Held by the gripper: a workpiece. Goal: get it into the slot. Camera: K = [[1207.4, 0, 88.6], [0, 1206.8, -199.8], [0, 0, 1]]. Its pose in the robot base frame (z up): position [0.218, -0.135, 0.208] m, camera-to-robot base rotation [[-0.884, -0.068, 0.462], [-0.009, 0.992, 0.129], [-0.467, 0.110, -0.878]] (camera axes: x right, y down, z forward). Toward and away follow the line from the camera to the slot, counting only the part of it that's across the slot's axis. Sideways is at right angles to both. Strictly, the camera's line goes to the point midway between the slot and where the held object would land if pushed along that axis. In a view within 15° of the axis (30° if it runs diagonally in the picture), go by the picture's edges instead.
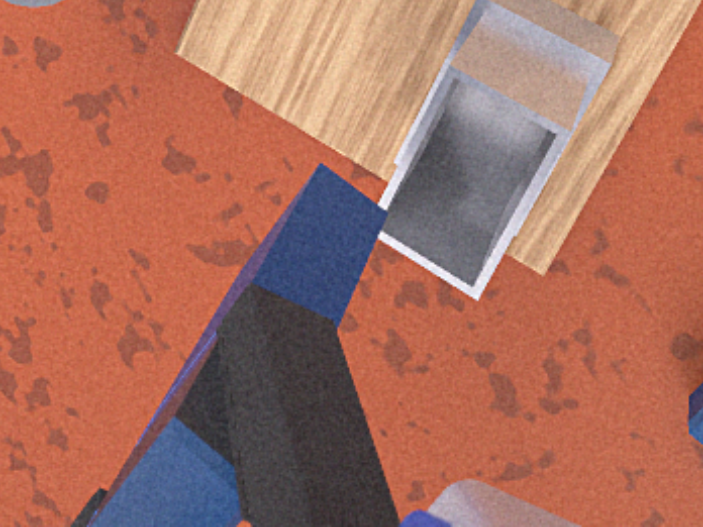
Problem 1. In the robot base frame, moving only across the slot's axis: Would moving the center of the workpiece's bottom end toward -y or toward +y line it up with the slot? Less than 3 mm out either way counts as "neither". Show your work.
Move to the right ≈ 11.9 mm, along [-0.91, 0.42, 0.00]
Move away from the viewer ≈ -5.0 mm, along [0.42, 0.91, 0.00]
y: 11.9 × 0.42 + -5.0 × 0.91 = 0.4 mm
Answer: neither

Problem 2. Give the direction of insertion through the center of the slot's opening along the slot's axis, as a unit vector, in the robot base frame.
[0.00, 0.00, -1.00]

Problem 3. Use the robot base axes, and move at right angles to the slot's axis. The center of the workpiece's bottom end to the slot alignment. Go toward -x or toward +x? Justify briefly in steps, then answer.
Move to the right ≈ 11.9 mm, along [-0.91, 0.42, 0.00]
Move away from the viewer ≈ -5.0 mm, along [0.42, 0.91, 0.00]
x: 11.9 × -0.91 + -5.0 × 0.42 = -12.9 mm
Answer: -x

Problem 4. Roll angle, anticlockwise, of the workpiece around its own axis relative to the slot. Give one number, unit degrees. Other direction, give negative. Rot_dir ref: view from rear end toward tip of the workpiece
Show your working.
Across its tip, its midline runs from [287, 220] to [339, 260]
Matched to the slot, that would run from [285, 223] to [341, 257]
So it's rolled about 9° clockwise
Answer: -9

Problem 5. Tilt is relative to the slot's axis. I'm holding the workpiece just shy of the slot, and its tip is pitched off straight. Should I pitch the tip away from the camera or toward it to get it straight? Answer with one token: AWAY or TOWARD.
AWAY

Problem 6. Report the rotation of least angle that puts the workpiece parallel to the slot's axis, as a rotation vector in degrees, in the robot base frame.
[6, 1, 0]

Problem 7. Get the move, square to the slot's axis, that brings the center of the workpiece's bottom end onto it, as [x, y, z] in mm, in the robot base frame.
[-12.9, 0.5, 0.0]

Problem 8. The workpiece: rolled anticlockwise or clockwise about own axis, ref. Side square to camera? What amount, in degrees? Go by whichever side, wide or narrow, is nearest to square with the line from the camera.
7° clockwise

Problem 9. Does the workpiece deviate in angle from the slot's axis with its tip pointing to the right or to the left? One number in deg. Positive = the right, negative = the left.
-4

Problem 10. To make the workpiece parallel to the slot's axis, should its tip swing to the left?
No

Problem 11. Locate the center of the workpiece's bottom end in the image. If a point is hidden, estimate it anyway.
[312, 240]

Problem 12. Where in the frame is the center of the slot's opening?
[463, 183]

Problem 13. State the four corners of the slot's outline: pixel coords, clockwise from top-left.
[454, 77], [557, 134], [472, 287], [376, 228]

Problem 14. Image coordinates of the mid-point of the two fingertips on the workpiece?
[197, 427]

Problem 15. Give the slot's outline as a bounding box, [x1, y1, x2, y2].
[376, 77, 557, 287]

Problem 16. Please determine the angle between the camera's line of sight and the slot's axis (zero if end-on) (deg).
25

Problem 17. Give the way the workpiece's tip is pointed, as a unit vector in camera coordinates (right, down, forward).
[0.44, -0.22, 0.87]

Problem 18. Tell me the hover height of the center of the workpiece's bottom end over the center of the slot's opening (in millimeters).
26.3

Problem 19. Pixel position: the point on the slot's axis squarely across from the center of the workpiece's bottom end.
[419, 270]

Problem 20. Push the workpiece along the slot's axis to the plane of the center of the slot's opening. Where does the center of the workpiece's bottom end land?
[369, 160]

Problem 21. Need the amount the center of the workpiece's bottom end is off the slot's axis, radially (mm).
13.0
